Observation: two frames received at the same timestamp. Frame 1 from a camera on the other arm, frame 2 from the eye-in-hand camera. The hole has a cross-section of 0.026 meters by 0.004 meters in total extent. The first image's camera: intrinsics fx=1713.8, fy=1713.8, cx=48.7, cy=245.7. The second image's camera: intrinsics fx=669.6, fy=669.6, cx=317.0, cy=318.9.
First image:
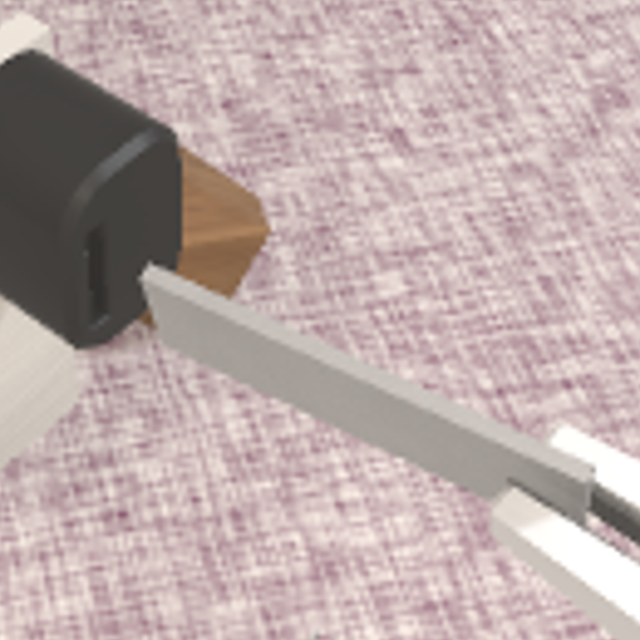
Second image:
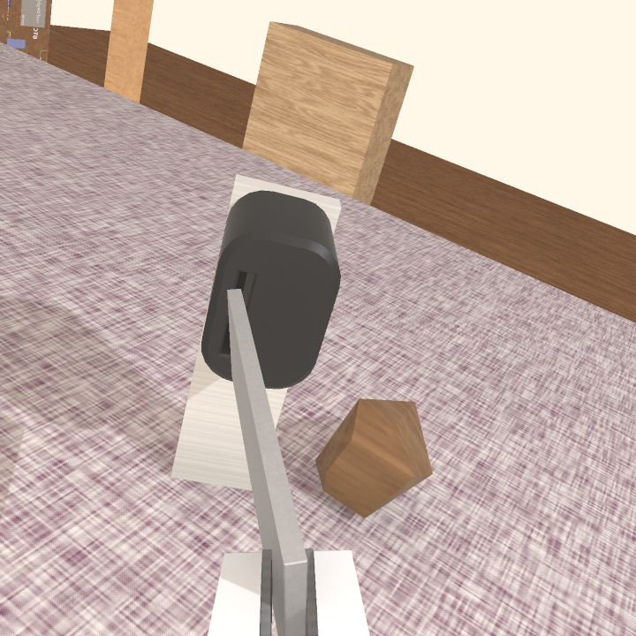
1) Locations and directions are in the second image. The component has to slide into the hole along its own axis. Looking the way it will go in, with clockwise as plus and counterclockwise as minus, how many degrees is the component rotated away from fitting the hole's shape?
-14°
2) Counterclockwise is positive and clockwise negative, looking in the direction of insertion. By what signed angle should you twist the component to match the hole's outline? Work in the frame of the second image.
-14°
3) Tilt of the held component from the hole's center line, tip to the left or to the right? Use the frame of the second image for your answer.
left
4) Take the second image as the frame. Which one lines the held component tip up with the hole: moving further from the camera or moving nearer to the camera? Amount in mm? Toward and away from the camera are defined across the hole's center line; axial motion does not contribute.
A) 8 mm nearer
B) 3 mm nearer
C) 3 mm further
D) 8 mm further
C
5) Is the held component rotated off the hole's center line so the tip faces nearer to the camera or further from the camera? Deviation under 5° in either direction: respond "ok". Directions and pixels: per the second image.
ok
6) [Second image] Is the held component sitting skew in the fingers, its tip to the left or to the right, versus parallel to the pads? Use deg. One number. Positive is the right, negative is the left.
-9
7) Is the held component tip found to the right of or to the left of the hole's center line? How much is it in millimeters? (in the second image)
0 mm
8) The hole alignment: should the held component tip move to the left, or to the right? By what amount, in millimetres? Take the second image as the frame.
0 mm
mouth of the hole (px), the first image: (99, 276)
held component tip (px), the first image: (155, 304)
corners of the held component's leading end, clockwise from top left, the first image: (149, 262), (170, 330), (161, 344), (139, 277)
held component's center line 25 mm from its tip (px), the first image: (274, 360)
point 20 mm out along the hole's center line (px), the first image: (179, 330)
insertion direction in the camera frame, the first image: [-0.71, -0.48, 0.51]
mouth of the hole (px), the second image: (236, 316)
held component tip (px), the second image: (236, 333)
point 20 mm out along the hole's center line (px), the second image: (232, 354)
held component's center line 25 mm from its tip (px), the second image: (248, 391)
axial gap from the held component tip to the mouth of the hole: 14 mm
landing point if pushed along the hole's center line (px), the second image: (239, 307)
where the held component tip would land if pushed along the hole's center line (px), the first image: (98, 267)
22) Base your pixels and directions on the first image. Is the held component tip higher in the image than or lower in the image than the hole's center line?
higher
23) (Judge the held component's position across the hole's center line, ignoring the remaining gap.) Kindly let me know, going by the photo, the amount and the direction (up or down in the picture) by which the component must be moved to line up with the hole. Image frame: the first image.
Down, 1 mm
